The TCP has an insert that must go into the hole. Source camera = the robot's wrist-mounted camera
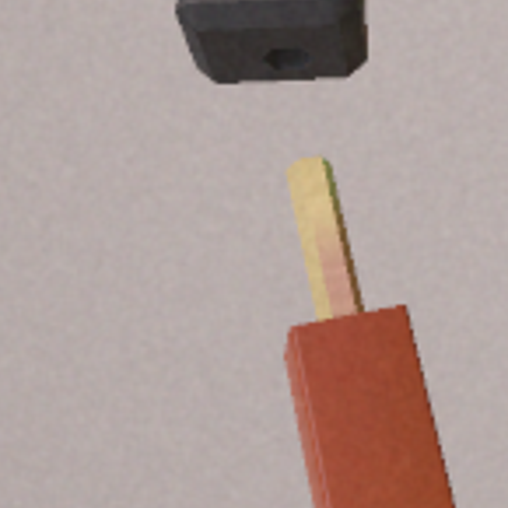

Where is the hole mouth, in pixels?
(288, 59)

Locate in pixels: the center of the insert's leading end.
(308, 165)

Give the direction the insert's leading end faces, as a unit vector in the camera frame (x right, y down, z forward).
[-0.27, -0.85, 0.45]

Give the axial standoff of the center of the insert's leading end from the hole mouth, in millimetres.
9.1 mm

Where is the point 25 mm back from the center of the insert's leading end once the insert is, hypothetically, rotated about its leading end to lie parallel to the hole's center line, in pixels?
(306, 484)

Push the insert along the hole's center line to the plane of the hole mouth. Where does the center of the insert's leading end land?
(308, 65)

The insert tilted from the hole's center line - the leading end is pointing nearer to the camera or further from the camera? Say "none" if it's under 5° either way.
none

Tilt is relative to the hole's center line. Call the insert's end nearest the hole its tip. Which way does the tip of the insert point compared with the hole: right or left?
Left

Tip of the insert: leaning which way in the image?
Left

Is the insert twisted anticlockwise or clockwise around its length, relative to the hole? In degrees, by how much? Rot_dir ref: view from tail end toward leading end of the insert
Can't tell exactly from this view: somewhere between 38° clockwise and 2° clockwise. I'd look again from closer, or from another side.

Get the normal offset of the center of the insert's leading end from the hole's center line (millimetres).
2.0 mm
